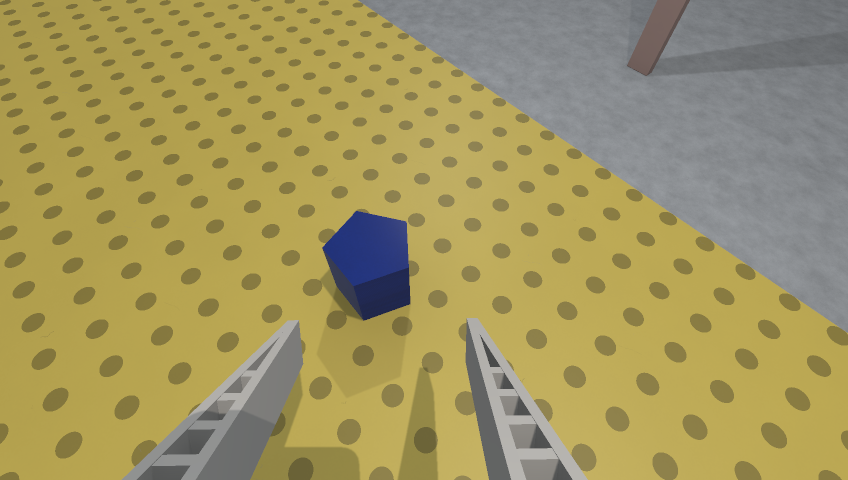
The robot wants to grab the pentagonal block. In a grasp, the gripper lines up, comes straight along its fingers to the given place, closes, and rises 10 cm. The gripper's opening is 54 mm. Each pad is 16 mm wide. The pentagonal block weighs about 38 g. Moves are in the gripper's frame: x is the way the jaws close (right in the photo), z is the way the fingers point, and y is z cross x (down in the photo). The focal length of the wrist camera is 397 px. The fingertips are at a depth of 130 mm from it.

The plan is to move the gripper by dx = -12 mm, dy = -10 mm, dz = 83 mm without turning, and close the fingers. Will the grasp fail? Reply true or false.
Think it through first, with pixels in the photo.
Open fingertips: (321, 241) and (424, 240)
Their height above the table: 18 mm
Way in: clear.
The fingers overlap it by 40 mm from their tips.
Width at the pads: 38 mm
Once gripped, the pads press on it head-on.
Weight: about 38 g
Center of mass: (373, 266)
The pads can hold that.
Answer: false

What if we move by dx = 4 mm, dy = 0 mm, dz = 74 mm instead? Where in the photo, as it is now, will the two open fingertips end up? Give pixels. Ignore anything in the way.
(350, 265) and (456, 264)

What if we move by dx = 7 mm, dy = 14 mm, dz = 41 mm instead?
(346, 322) and (470, 320)

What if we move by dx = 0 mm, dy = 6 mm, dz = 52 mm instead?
(334, 295) and (452, 293)

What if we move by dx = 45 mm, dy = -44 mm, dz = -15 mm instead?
(442, 221) and (645, 220)

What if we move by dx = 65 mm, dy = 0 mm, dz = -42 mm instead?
(534, 432) and (768, 429)

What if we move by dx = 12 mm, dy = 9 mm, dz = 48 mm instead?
(359, 304) and (479, 303)

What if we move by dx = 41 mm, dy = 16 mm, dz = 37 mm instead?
(423, 328) and (548, 327)

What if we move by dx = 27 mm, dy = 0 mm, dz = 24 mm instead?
(389, 308) and (528, 307)
